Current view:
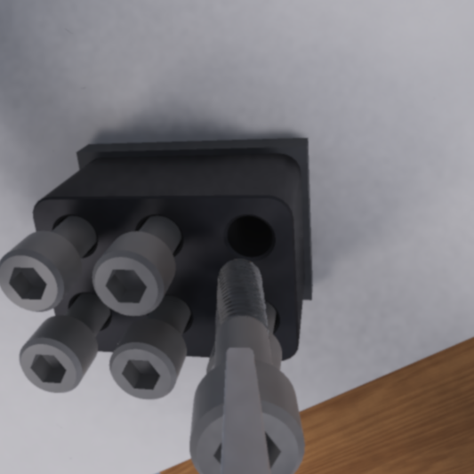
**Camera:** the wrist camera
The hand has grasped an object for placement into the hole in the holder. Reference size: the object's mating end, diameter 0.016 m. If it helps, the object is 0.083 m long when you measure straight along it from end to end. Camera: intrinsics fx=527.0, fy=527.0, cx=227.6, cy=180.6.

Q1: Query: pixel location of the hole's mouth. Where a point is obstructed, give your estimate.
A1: (249, 238)
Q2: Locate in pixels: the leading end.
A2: (239, 277)
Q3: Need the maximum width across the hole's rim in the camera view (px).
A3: 46 px
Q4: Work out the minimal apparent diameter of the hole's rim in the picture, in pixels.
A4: 41 px
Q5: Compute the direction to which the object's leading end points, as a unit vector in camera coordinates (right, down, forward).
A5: [0.00, -0.27, 0.96]
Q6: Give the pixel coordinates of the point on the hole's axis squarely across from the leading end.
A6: (244, 252)
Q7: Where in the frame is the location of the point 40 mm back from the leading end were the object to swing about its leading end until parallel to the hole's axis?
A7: (217, 348)
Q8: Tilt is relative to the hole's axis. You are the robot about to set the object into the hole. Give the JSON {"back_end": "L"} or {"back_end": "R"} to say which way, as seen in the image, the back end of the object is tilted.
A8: {"back_end": "R"}
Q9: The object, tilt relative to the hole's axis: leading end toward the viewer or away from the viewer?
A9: Away
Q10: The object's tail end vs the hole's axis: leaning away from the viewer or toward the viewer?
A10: Toward
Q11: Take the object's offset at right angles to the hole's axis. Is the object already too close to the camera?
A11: No
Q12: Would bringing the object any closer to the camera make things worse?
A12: No
